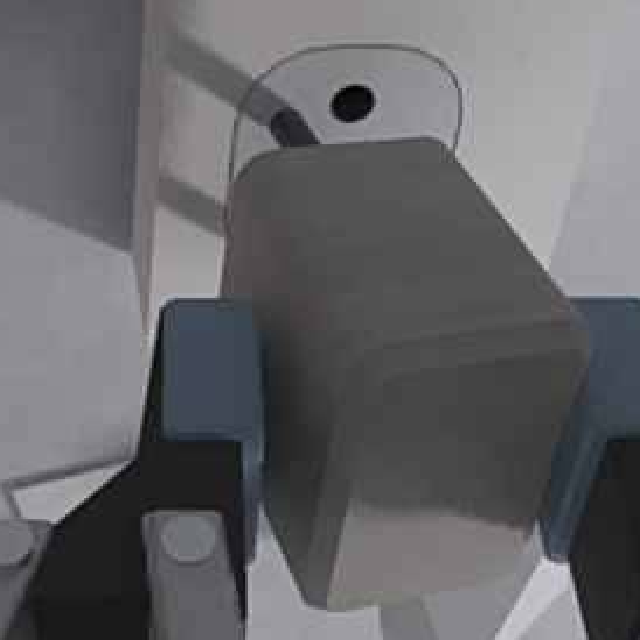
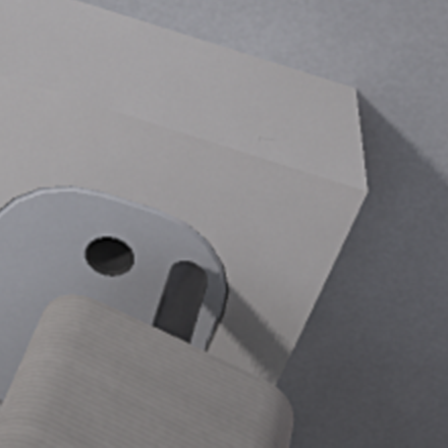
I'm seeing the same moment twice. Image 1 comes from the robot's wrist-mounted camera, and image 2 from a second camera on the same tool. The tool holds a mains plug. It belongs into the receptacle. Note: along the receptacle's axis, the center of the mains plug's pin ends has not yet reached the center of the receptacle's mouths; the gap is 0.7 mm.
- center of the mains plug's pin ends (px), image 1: (274, 187)
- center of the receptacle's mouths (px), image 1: (342, 168)
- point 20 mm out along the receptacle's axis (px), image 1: (381, 271)
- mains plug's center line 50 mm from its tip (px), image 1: (446, 476)
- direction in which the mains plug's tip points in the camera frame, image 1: [-0.32, -0.57, 0.76]
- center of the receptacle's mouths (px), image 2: (86, 317)
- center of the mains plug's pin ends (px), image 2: (162, 331)
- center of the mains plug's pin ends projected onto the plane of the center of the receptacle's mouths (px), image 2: (162, 327)
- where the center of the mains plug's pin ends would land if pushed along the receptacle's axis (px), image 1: (273, 183)
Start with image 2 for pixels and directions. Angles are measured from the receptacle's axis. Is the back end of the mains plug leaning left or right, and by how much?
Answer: Left, 9°
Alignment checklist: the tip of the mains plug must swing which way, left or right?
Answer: left
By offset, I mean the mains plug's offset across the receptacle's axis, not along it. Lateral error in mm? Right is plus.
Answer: 8.7 mm
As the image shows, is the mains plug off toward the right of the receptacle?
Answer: Yes
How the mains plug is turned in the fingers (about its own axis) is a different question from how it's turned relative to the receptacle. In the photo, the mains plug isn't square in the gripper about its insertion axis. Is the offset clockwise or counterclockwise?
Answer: Clockwise
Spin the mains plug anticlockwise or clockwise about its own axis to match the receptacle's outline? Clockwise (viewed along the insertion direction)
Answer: anticlockwise
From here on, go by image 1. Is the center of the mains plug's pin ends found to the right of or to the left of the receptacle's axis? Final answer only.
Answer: left
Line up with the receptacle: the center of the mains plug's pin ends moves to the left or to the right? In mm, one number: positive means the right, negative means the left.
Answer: 8.7
